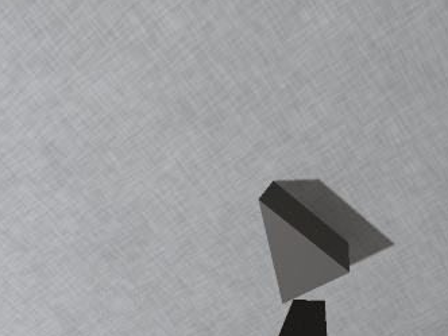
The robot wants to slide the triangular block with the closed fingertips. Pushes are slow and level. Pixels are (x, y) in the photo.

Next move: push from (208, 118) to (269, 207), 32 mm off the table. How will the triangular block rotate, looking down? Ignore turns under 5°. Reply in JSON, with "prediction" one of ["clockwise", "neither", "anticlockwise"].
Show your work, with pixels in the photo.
In the photo, it goes mostly down.
The center of mass is at (301, 245). Projected to the push's height, it's at (299, 251).
The push's line passes through the center of mass.
Pushing down, through the center of mass, slides it with almost no turn.
Answer: {"prediction": "neither"}
